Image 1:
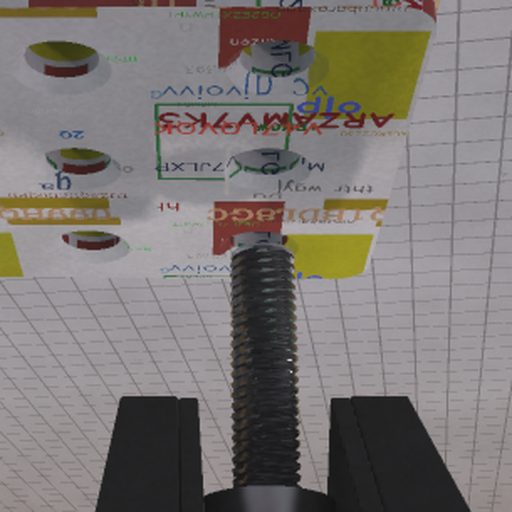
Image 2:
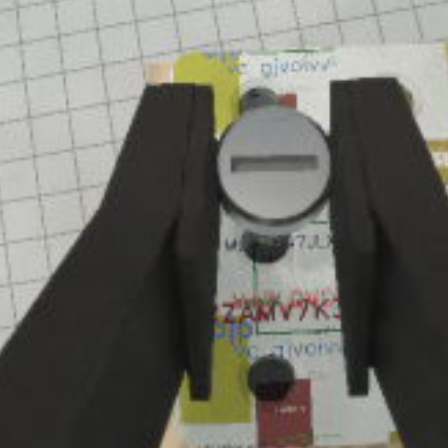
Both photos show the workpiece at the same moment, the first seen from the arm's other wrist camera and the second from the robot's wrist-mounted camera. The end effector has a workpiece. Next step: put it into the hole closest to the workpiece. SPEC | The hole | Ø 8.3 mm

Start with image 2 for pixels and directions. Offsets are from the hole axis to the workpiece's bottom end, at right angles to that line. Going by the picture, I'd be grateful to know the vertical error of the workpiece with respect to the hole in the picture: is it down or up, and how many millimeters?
Up, 1.0 mm
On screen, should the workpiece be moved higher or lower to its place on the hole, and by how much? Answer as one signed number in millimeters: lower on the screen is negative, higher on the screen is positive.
-1.0 mm
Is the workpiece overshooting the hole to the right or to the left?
right
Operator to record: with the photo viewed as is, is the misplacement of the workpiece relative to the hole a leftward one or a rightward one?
Rightward
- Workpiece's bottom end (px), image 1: [262, 254]
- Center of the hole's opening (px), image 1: [267, 169]
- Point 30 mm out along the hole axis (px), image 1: [272, 400]
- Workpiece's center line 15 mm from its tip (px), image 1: [264, 371]
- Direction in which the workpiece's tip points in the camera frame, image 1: [0.03, -0.89, 0.45]
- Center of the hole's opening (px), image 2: [265, 239]
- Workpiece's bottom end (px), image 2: [270, 221]
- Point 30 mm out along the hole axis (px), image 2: [267, 203]
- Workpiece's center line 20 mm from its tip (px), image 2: [272, 195]
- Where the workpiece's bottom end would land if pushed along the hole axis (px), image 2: [270, 233]
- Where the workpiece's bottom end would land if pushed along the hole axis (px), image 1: [260, 173]
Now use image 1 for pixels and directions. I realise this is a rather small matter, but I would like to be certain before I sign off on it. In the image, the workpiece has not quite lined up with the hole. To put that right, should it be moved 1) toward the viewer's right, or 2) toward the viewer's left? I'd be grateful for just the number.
1
